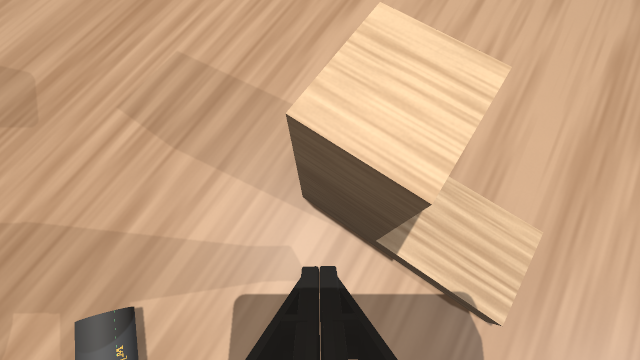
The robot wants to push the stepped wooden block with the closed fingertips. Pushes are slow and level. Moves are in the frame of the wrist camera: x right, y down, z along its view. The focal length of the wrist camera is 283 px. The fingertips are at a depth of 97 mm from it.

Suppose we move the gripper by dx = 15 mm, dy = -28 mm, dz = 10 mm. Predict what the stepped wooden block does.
It slides, and turns clockwise by about 10° (seen from above).
